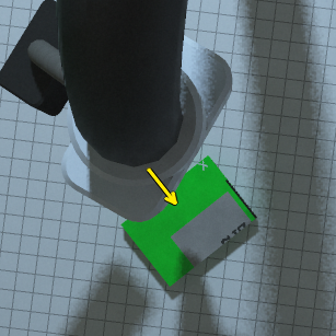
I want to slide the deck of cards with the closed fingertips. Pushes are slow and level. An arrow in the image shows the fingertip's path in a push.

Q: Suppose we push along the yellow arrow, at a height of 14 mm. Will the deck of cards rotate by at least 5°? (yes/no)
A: no

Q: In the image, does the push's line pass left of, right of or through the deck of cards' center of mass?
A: Through it

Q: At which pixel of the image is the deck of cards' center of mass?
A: (189, 220)

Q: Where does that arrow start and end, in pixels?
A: From (148, 169) to (175, 202)
